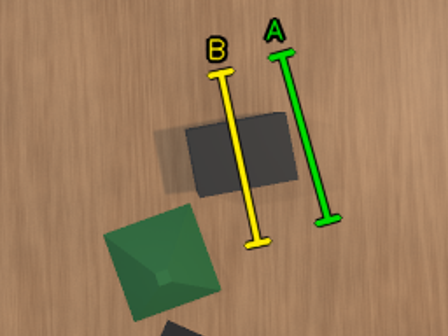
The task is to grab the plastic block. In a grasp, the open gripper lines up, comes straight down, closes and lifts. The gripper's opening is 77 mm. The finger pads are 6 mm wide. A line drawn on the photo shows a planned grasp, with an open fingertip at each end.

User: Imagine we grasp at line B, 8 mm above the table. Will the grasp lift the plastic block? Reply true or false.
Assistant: true
